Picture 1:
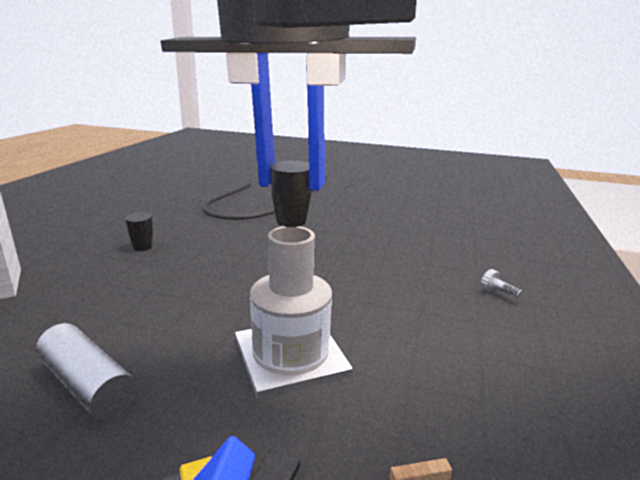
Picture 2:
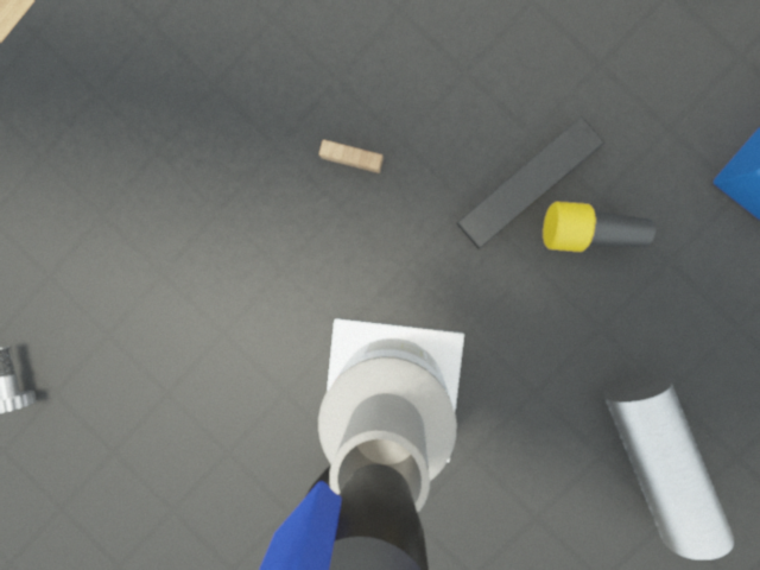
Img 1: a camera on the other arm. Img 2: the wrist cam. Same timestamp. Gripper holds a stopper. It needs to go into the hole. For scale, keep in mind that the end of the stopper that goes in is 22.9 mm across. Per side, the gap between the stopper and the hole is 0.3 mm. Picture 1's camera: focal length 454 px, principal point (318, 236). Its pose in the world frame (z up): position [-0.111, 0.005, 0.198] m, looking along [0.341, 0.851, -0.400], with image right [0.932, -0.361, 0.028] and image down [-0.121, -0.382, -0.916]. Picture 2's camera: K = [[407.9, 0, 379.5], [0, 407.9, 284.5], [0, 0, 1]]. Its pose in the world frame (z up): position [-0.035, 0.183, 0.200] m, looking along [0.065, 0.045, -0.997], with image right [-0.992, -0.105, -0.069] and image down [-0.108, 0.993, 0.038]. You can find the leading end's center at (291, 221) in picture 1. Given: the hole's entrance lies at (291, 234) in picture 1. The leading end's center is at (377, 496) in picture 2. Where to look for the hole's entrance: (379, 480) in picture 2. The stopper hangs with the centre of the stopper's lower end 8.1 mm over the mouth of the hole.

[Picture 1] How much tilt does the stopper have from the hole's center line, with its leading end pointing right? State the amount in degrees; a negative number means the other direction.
0

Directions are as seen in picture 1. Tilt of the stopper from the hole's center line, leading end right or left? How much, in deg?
0 degrees
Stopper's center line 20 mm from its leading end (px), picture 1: (291, 189)
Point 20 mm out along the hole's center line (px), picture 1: (291, 202)
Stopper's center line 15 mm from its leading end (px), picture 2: (372, 535)
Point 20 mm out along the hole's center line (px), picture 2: (372, 526)
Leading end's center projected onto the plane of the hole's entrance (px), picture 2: (379, 480)
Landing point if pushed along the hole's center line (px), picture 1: (291, 234)
